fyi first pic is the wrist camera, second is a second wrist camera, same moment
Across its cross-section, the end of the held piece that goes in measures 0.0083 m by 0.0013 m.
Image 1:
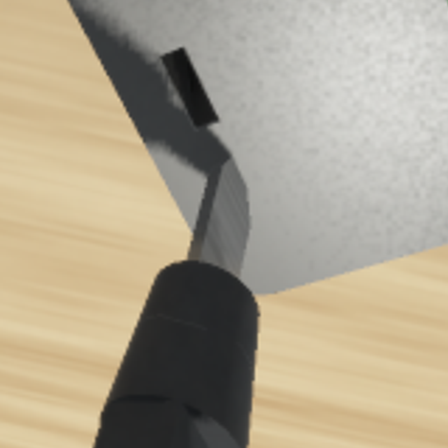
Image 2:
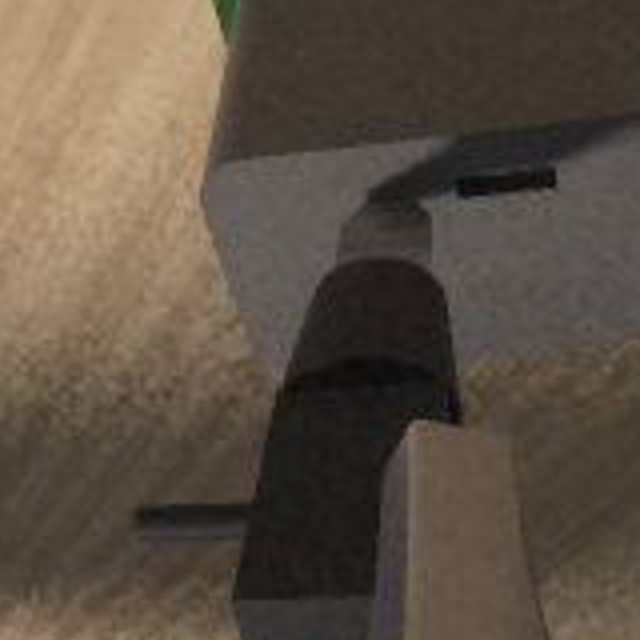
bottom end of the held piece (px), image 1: (236, 172)
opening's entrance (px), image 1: (189, 89)
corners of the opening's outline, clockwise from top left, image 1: (159, 57), (183, 47), (218, 120), (195, 129)
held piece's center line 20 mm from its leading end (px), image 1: (202, 318)
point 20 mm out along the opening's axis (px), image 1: (204, 219)
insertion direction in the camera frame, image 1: [0.11, -0.58, 0.81]
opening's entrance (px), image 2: (507, 184)
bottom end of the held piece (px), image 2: (388, 204)
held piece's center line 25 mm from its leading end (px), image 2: (373, 353)
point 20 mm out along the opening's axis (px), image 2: (519, 345)
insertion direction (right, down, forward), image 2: [0.11, -0.58, 0.81]
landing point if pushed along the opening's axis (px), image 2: (388, 202)
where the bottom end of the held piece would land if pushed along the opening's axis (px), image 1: (236, 171)
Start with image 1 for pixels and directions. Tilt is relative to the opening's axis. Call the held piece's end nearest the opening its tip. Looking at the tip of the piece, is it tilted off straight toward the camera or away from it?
Toward
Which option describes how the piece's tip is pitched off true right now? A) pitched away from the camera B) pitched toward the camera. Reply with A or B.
B
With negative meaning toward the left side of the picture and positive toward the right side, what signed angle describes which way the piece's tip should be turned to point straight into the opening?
-14.7°
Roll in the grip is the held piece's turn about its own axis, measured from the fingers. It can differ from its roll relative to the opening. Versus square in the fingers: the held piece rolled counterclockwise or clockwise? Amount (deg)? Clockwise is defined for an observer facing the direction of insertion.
counterclockwise, 26.3 degrees
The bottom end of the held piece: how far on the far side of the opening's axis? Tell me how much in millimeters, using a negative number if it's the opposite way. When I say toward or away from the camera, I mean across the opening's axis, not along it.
10.9
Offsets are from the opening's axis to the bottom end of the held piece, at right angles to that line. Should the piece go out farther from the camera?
No
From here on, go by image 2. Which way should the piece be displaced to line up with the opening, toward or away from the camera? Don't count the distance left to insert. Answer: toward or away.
toward
